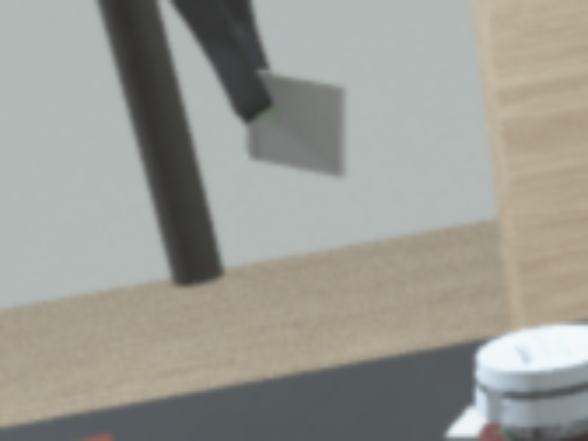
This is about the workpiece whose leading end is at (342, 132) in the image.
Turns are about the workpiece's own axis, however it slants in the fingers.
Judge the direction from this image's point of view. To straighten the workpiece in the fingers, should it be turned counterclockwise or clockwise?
clockwise
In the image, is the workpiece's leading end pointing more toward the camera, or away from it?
toward
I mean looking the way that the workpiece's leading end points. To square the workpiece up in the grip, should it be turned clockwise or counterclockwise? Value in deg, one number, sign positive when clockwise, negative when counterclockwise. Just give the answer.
-32
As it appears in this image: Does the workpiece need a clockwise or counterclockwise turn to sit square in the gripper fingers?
clockwise
